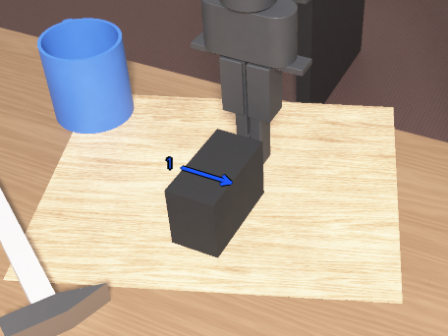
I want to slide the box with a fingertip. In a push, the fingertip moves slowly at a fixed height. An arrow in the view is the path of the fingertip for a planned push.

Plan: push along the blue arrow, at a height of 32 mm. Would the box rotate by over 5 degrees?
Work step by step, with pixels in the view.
The push goes from (182, 167) to (230, 182).
In the view, it goes mostly right.
The center of mass is at (217, 191).
The push's line passes above the center of mass.
Pushing right, above the center of mass, turns it clockwise.
Answer: Yes.
